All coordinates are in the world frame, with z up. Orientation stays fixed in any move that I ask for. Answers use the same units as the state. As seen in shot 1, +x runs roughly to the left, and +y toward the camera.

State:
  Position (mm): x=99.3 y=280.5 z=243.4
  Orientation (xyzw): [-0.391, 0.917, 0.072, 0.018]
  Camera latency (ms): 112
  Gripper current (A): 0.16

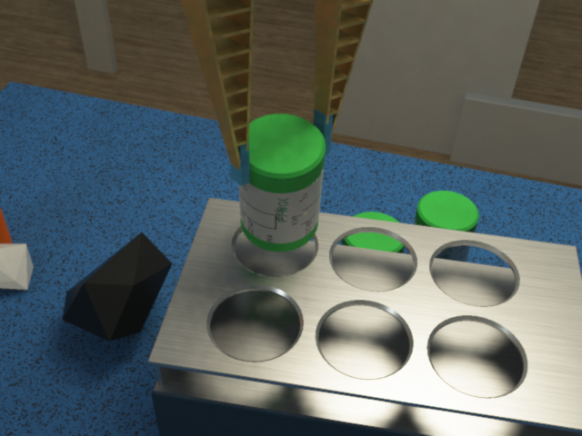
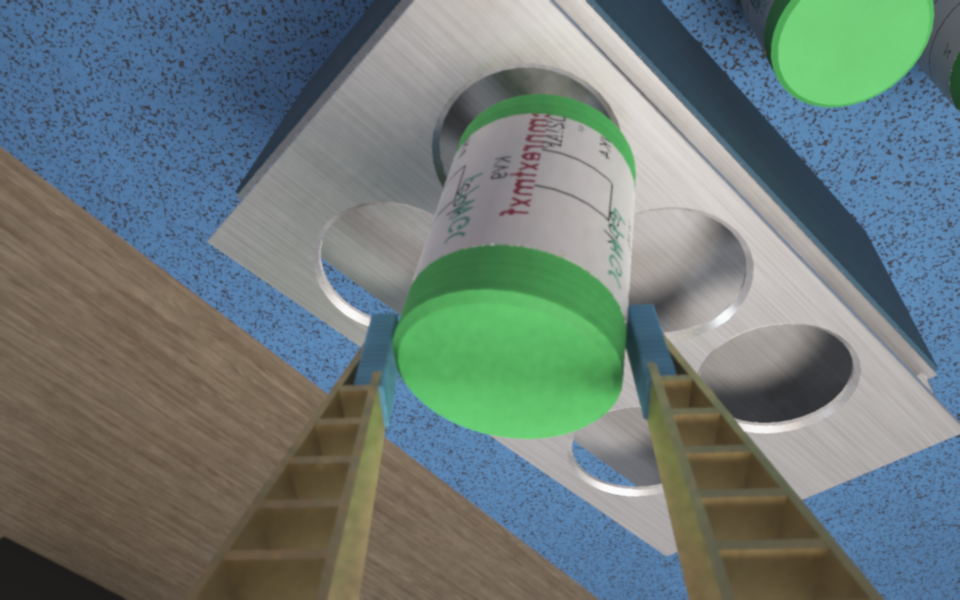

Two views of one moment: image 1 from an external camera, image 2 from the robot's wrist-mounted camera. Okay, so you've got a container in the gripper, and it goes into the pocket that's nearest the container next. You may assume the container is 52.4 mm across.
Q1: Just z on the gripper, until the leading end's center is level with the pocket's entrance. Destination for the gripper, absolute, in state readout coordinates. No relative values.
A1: x=99.3 y=280.5 z=228.3
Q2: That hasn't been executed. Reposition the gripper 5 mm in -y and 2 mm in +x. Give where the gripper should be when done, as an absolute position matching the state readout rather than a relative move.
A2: x=101.3 y=275.5 z=243.4
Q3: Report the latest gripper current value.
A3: 0.16 A
